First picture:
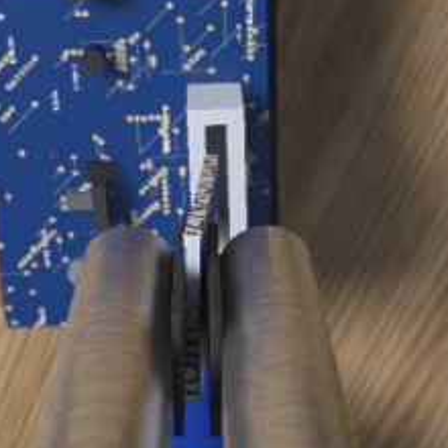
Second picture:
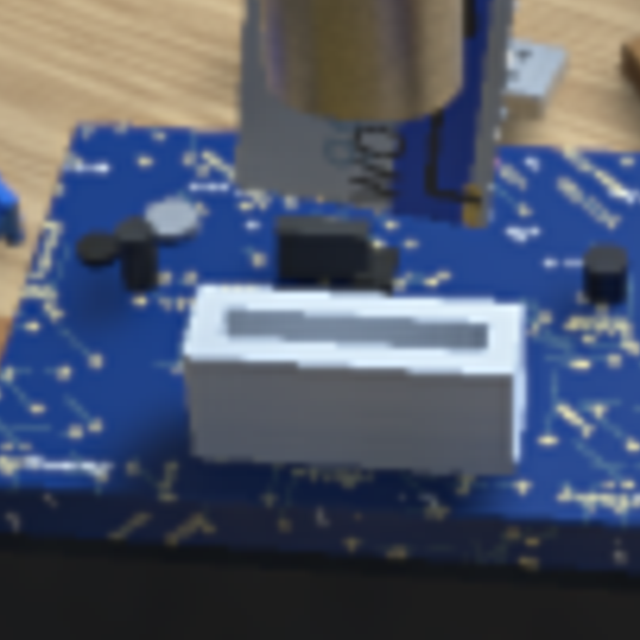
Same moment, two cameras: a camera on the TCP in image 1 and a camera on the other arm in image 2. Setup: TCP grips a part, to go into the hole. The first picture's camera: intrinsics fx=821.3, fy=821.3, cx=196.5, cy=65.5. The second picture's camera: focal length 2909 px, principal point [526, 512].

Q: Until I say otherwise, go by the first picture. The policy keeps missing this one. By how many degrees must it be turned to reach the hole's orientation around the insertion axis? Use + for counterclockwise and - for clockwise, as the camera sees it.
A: 2.3°

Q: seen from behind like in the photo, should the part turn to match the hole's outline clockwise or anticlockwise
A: anticlockwise

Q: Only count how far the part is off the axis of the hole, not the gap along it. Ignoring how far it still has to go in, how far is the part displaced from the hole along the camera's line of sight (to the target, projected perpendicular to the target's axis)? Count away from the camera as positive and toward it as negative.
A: -1.3 mm

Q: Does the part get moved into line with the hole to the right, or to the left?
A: right

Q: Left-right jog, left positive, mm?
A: -1.5 mm

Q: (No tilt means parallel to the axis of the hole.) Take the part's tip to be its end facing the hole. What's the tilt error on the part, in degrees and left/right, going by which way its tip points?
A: 5.1° right

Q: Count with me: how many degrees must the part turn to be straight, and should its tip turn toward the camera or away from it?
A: 6.3 degrees, toward the camera.

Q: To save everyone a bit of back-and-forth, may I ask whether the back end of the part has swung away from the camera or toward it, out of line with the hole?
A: Toward
